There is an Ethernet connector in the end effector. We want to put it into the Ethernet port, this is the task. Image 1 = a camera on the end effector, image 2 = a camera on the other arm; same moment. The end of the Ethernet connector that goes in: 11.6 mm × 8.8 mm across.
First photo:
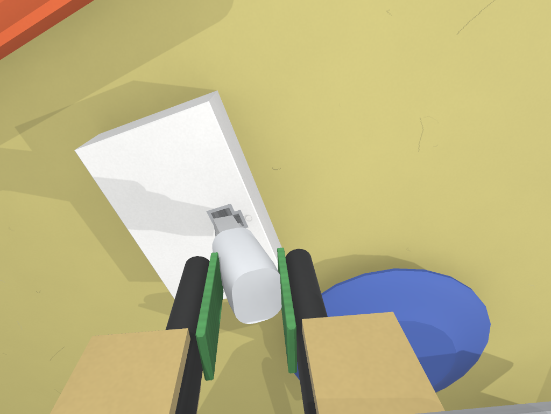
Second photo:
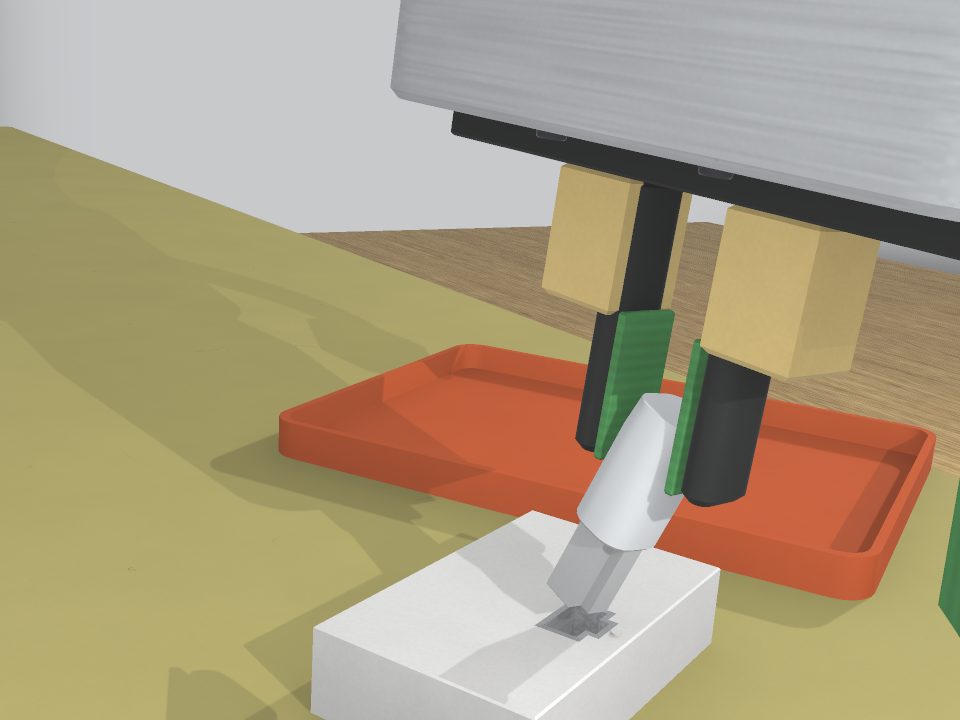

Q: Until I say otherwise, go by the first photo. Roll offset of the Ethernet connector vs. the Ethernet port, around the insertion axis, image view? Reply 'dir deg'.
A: cw 17
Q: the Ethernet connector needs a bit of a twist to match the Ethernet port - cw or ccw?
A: ccw
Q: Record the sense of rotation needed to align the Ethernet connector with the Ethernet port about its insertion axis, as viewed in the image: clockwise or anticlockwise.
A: anticlockwise
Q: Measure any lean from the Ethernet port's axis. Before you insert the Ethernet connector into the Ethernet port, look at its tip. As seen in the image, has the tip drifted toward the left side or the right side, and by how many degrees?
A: The left side, 16 degrees
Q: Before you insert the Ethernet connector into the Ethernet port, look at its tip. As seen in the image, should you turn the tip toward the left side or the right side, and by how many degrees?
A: The right side, 16 degrees
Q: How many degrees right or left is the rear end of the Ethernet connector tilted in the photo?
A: 16° right.
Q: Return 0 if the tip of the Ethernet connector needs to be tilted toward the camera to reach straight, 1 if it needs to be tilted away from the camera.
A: 0
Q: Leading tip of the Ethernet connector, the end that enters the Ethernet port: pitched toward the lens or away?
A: Away
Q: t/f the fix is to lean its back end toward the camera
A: false
